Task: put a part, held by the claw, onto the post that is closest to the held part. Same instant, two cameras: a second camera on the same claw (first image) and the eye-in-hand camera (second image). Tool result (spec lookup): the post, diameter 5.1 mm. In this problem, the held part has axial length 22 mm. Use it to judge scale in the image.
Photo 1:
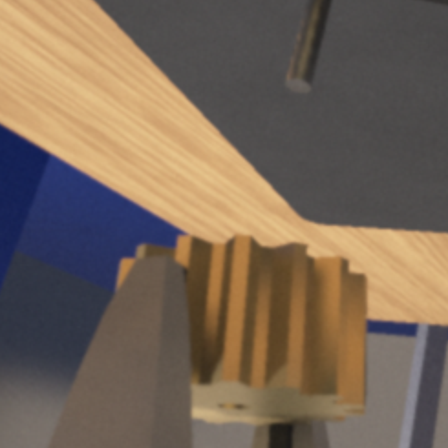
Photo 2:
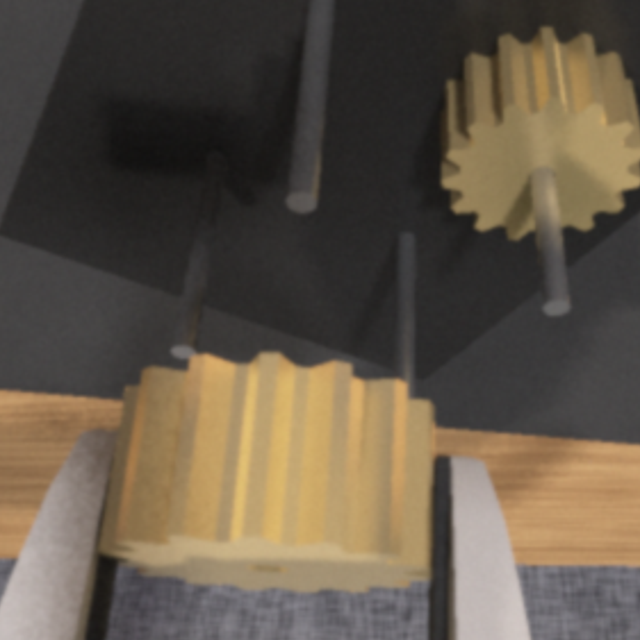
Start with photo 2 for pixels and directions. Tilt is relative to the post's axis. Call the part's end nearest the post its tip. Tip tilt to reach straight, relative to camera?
10° away from the camera.

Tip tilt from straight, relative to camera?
10° toward the camera.

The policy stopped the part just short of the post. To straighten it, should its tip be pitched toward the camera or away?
Its tip should be pitched away from the camera.

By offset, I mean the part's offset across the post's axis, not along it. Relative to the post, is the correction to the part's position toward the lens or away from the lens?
Away from the lens

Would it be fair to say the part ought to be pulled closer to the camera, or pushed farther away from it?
pushed

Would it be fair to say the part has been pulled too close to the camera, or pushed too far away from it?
pulled
